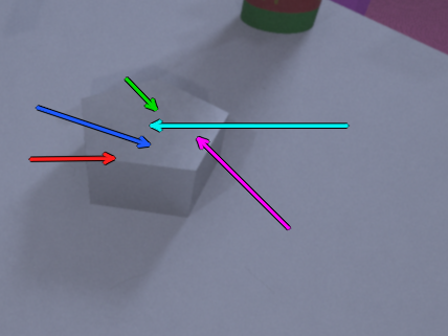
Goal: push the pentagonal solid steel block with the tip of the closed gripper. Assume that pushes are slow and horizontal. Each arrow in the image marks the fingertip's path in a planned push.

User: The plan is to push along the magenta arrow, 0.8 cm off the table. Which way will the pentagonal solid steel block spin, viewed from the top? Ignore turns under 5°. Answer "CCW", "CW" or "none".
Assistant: CCW
